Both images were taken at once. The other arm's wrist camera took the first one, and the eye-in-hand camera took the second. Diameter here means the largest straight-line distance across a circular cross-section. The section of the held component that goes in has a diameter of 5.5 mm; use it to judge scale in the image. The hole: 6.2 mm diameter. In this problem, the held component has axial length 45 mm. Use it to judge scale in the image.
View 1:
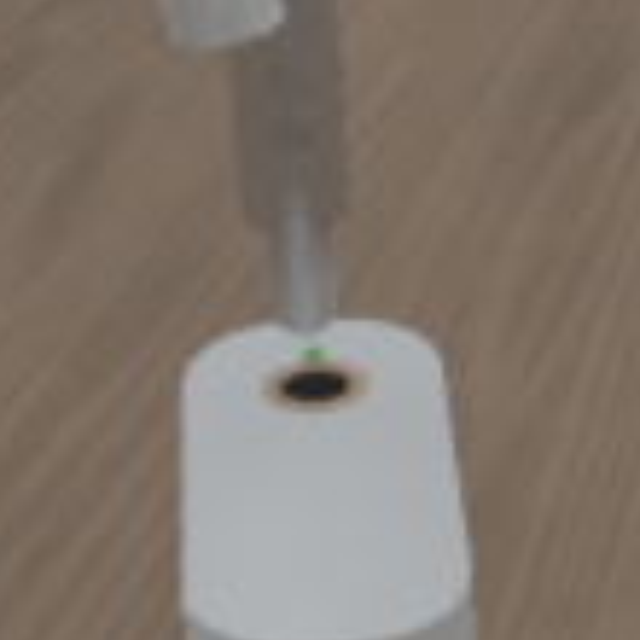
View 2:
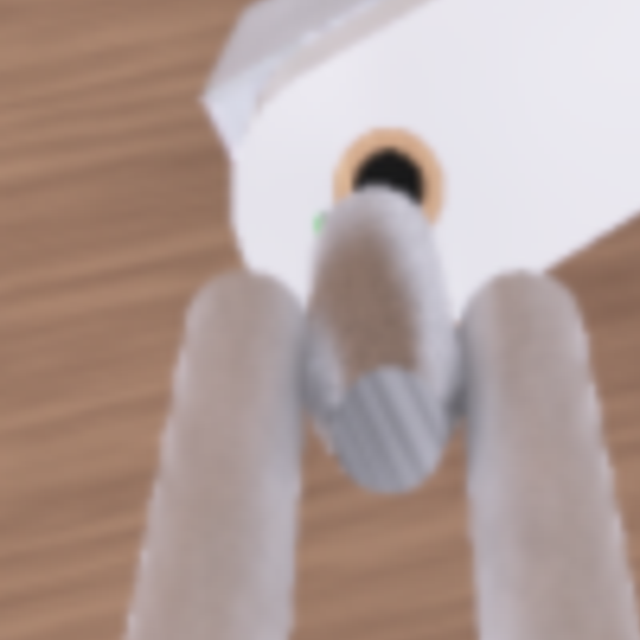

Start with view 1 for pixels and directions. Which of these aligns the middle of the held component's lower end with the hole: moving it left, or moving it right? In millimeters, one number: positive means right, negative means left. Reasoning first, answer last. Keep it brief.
Leading end at (305, 324), hole at (315, 386)
Gap along the axis ≈ 5.1 mm
Pushed straight in, it lands at (309, 376)
Its miss has a component of 5.5 px left
Scale that way ≈ 11.5 px/mm
Offset = 5.5 / 11.5 = 0.5 mm
So: 0.5
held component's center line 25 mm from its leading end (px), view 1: (283, 57)
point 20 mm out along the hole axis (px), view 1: (300, 176)
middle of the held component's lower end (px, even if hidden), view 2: (371, 221)
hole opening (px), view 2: (388, 188)
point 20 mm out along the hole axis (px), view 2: (392, 253)
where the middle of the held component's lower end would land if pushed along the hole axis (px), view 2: (371, 205)
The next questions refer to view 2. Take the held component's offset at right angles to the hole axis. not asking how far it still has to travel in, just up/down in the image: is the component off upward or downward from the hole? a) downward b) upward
a
